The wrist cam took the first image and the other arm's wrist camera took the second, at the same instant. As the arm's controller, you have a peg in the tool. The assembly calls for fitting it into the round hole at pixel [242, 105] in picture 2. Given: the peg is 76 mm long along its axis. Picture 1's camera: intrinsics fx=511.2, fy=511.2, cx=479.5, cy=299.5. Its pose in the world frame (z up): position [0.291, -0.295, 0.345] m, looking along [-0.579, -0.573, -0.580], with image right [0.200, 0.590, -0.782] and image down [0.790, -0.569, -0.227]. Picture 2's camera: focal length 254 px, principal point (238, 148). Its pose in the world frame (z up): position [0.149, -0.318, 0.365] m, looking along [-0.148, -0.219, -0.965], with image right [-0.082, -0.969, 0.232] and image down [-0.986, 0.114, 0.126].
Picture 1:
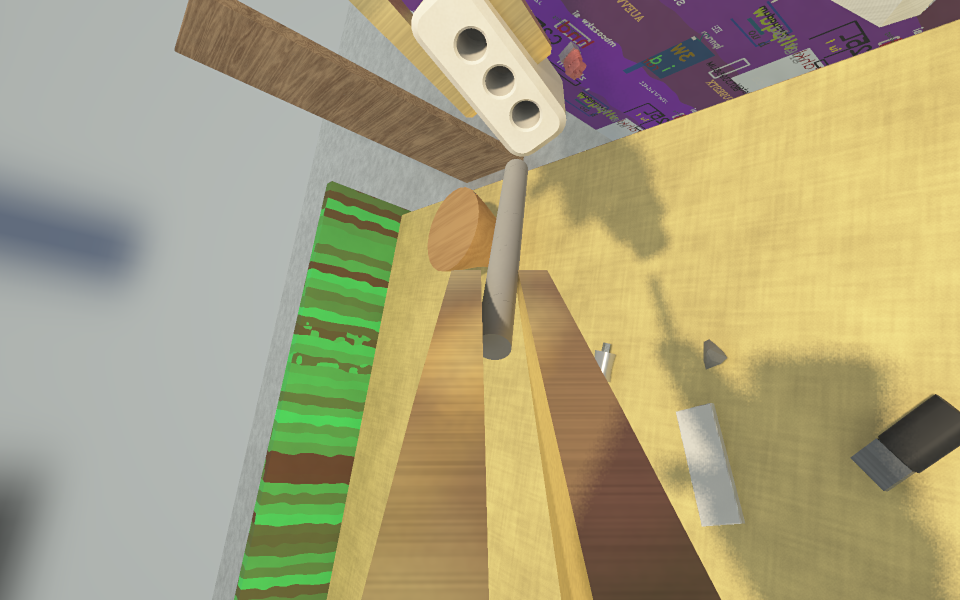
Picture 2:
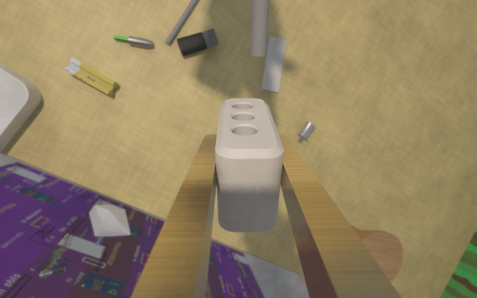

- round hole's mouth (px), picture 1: (525, 115)
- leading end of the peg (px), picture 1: (516, 169)
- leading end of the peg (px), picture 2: (258, 54)
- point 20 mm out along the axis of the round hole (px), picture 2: (242, 59)
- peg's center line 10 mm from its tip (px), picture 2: (259, 29)
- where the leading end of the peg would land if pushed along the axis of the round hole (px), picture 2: (256, 101)
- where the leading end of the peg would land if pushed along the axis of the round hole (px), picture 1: (518, 139)
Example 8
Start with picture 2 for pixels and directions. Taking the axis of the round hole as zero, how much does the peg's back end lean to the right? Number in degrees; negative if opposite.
+0.4
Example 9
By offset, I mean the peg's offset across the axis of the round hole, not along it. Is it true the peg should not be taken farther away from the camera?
Yes
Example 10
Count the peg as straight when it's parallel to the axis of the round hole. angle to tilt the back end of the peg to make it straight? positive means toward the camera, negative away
-2.1°
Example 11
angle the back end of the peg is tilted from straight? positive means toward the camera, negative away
+2.1°
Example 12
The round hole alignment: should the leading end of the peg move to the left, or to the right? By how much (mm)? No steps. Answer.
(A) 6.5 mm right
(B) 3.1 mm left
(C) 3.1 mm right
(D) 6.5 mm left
D
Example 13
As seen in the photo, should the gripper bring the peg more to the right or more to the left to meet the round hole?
It should bring it more to the left.
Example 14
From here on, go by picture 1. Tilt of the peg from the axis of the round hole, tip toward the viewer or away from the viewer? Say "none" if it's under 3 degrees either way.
none
